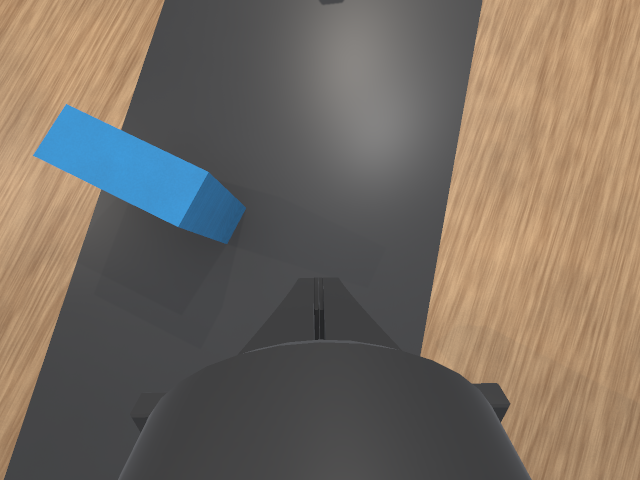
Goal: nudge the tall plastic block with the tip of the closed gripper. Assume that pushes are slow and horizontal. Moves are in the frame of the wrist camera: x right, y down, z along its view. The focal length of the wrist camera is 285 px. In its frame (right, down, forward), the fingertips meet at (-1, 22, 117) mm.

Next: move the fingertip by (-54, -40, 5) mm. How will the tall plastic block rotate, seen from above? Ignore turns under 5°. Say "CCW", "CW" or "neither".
neither
